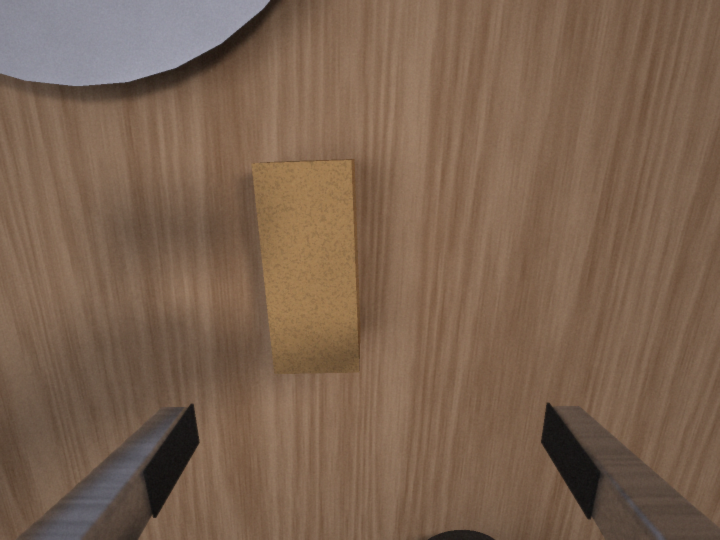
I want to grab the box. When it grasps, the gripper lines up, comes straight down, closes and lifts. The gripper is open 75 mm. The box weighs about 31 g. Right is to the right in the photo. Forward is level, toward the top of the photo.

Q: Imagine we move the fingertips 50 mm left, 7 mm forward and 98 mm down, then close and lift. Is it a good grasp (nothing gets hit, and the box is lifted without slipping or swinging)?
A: No.

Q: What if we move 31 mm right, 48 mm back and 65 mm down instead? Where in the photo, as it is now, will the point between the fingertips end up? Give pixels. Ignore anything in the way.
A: [442, 416]

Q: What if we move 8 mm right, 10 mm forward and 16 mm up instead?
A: [417, 438]

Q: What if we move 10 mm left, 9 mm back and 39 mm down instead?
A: [335, 366]

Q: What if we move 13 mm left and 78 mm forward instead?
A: [289, 9]

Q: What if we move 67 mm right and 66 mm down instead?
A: [545, 308]

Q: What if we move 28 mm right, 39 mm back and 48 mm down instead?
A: [445, 425]
